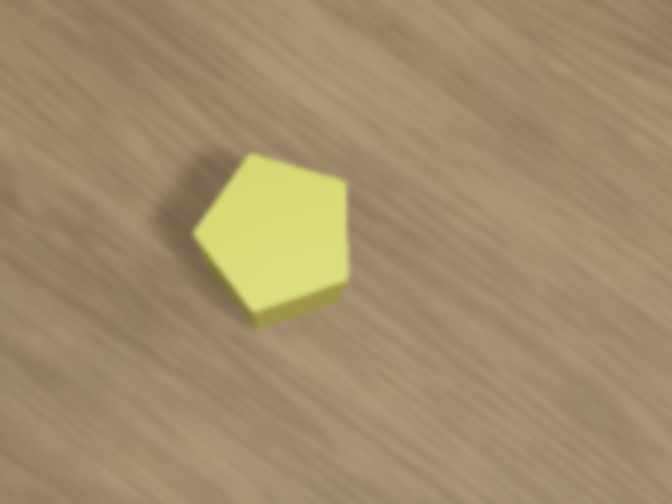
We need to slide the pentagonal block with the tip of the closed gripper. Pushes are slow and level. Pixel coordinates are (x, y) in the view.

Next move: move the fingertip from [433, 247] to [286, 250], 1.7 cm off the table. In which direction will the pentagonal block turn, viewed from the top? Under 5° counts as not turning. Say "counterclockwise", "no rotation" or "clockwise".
no rotation
